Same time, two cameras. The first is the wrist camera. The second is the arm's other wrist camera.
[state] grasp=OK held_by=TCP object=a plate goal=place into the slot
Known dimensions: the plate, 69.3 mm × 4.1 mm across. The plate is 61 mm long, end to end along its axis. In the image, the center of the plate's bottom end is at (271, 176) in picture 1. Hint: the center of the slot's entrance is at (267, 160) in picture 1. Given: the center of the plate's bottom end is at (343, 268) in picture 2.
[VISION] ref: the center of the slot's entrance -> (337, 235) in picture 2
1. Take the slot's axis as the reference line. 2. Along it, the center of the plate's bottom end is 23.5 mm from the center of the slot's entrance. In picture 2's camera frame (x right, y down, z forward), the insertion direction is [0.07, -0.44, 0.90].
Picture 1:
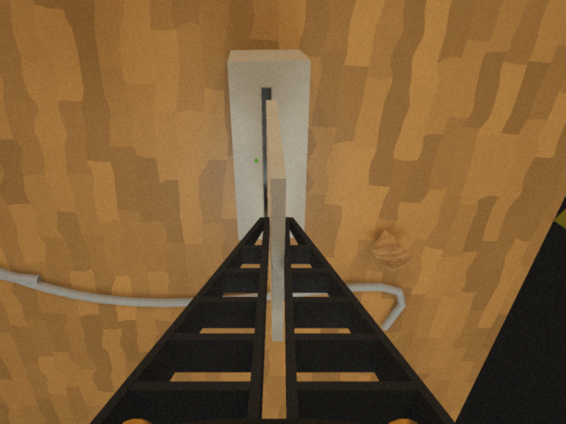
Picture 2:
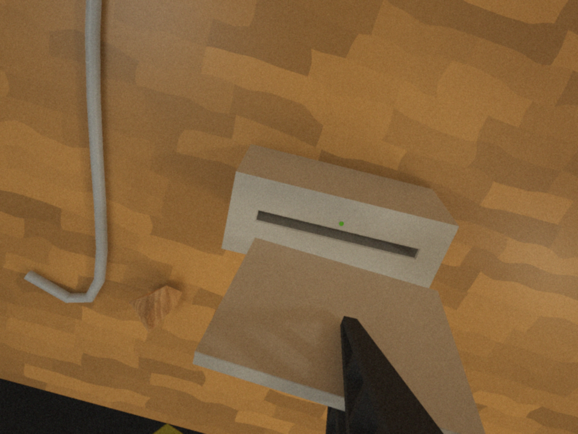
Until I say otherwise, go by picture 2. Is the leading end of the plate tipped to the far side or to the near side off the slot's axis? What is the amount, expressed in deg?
Far side, 3°
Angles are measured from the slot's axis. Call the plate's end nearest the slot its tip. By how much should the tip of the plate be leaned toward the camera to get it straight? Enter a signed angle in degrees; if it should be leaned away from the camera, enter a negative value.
3°
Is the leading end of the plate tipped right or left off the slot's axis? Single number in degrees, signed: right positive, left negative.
5
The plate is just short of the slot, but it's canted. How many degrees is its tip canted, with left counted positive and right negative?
-5°
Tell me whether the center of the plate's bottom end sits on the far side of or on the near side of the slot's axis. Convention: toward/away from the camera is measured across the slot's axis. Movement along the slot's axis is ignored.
Far side
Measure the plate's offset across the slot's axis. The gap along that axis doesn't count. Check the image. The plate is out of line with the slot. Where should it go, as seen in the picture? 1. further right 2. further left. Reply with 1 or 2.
2
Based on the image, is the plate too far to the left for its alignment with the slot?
No
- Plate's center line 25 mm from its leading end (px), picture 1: (273, 208)
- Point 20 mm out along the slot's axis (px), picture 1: (269, 176)
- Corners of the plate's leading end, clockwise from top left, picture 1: (266, 99), (276, 99), (276, 237), (268, 237)
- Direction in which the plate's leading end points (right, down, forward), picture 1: [-0.05, -0.58, 0.81]
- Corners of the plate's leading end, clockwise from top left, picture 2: (255, 237), (437, 290), (433, 299), (253, 246)
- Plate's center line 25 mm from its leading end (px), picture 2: (341, 308)
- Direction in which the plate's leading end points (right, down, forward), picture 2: [0.16, -0.39, 0.91]
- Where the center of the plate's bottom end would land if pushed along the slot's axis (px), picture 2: (340, 237)
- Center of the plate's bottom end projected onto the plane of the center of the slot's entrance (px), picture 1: (269, 157)
